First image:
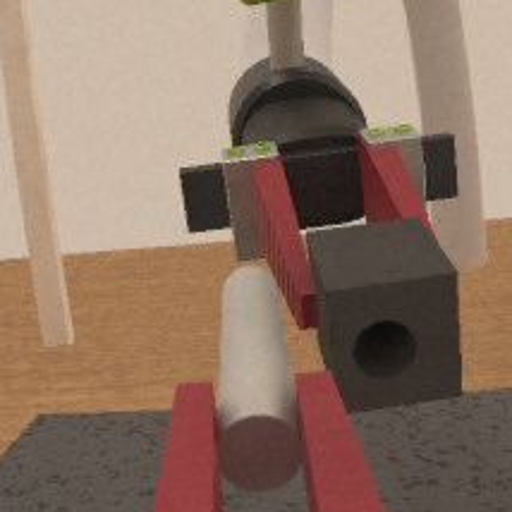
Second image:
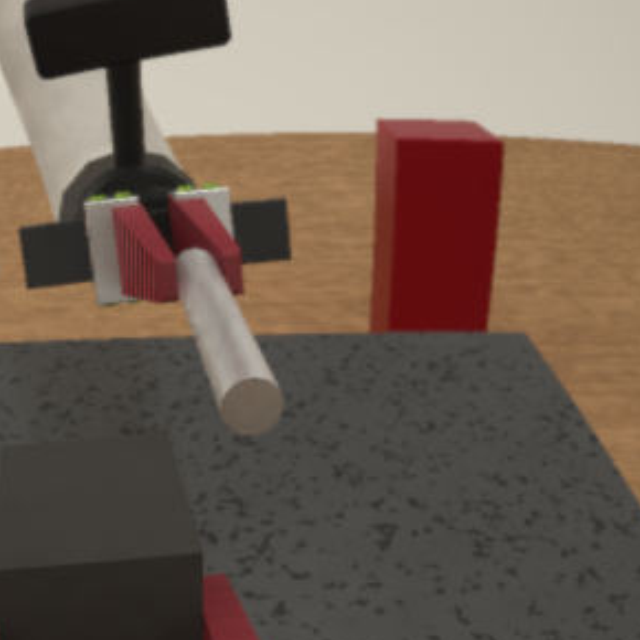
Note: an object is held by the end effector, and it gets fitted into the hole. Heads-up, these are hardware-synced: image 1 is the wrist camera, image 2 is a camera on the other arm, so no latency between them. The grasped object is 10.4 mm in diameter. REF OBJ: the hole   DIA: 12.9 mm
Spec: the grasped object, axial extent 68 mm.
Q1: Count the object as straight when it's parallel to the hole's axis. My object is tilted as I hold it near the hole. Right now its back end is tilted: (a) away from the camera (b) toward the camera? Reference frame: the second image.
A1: b
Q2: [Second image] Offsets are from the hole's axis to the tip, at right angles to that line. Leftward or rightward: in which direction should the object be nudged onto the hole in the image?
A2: Leftward
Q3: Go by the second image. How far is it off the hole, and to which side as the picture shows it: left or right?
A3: 28 mm to the right
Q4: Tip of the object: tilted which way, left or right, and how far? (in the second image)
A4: 2° to the left
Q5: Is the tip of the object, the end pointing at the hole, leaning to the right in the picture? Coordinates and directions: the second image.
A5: No
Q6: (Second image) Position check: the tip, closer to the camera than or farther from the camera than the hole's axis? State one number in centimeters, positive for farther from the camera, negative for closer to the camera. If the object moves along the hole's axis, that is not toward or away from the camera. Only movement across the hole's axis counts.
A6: -1.1
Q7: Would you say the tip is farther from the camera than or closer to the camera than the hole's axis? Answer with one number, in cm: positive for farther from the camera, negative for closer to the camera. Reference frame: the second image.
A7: -1.1
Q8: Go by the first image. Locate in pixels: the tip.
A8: [250, 292]
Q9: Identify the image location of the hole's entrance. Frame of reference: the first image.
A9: [384, 350]
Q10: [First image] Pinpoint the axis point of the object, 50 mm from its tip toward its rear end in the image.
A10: [256, 396]
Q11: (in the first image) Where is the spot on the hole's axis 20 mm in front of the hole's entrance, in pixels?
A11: [404, 397]
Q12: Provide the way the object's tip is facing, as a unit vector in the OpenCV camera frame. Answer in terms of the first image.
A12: [0.01, -0.22, 0.98]
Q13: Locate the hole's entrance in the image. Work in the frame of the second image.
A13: [106, 516]
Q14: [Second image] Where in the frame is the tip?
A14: [252, 406]
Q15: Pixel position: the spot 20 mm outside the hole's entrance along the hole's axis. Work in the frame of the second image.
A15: [100, 463]
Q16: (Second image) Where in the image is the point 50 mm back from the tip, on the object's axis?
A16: [205, 296]
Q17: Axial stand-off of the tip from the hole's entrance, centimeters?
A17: 0.2 cm
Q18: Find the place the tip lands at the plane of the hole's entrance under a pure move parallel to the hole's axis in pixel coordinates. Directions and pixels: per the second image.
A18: [254, 410]
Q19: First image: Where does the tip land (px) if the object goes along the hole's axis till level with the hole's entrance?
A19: [250, 289]
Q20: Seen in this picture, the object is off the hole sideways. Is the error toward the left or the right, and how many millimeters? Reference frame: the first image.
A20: Toward the left, 22 mm
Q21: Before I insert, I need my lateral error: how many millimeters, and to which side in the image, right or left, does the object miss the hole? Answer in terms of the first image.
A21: 22 mm, left
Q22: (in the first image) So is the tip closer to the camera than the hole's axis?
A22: yes
